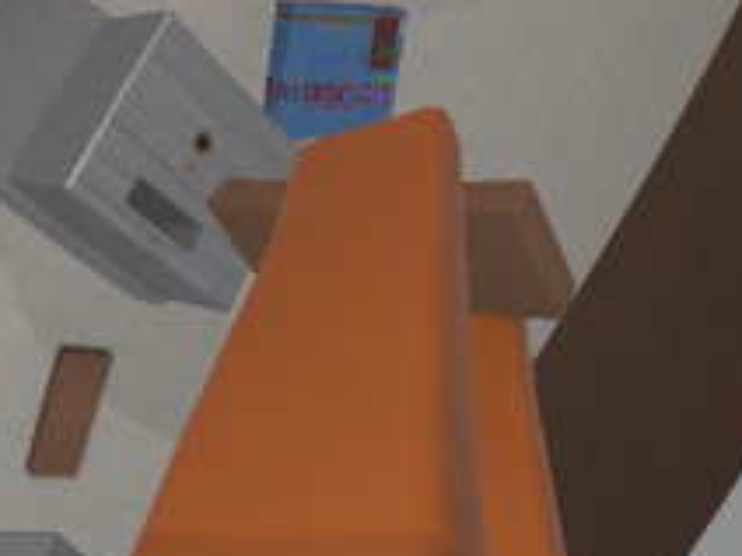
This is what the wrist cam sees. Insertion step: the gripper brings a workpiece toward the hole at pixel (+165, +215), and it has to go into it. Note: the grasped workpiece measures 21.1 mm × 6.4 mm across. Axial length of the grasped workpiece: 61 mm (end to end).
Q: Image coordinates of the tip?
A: (244, 234)
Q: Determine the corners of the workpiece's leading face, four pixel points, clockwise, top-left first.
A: (225, 178), (281, 263), (263, 287), (204, 202)
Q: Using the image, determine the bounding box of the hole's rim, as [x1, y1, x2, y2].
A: [124, 174, 203, 254]
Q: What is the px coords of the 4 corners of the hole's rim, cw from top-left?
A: (139, 174), (203, 227), (190, 254), (124, 202)
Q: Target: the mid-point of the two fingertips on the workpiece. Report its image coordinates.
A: (416, 229)
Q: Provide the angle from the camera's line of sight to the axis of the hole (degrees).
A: 39 deg
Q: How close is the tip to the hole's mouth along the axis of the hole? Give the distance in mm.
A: 31.6 mm
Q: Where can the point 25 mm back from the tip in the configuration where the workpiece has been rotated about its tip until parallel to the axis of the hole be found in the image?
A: (353, 246)
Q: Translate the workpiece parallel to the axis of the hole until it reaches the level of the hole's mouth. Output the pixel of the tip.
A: (137, 220)
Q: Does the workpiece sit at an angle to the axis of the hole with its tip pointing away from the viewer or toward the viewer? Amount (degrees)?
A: Away, 3 deg
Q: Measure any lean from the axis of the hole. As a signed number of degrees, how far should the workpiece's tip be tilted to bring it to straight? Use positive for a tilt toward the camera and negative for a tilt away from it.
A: +3°
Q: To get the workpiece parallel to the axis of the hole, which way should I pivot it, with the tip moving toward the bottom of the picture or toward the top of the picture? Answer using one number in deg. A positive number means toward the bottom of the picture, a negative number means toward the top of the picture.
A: -1
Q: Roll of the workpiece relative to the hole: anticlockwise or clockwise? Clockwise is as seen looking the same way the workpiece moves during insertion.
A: Clockwise
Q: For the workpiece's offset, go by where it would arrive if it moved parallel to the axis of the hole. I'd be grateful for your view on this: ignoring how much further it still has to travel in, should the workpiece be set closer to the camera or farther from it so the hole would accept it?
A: farther
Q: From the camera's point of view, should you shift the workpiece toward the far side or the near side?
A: The far side
